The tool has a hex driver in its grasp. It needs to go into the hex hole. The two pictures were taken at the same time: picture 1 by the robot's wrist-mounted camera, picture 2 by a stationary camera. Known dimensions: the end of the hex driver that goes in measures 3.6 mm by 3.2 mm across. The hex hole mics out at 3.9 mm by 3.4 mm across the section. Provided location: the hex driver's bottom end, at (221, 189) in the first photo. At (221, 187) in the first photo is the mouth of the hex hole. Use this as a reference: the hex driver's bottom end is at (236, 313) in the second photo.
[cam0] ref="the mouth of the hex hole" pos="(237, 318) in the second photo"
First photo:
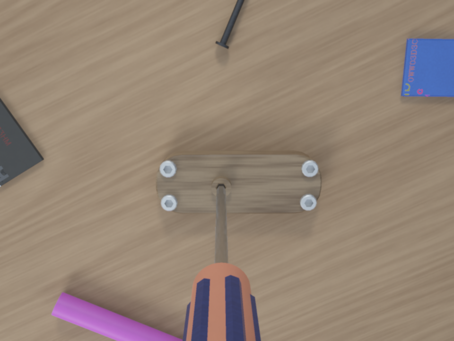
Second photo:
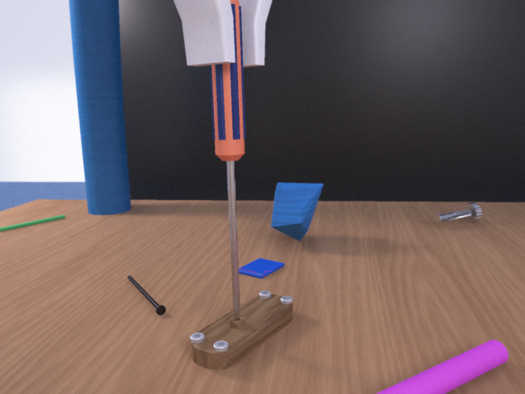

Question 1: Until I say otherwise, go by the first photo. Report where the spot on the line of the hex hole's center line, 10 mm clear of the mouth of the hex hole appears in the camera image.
(221, 195)
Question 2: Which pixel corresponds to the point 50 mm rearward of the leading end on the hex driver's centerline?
(221, 238)
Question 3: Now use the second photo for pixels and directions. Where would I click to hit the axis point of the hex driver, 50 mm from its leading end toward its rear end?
(232, 217)
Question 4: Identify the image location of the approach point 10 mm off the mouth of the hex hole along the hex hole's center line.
(236, 300)
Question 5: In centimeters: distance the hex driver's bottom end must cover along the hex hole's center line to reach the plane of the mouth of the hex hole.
0.26 cm
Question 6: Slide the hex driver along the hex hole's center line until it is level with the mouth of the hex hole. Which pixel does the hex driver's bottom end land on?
(237, 318)
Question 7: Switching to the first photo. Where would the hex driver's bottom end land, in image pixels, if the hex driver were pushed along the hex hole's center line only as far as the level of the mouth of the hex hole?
(221, 187)
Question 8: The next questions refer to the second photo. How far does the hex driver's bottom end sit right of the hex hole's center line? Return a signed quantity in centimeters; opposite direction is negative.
-0.01
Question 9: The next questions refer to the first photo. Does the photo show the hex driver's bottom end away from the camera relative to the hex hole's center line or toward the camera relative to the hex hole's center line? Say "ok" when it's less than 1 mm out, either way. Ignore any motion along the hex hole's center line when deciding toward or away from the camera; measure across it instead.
ok
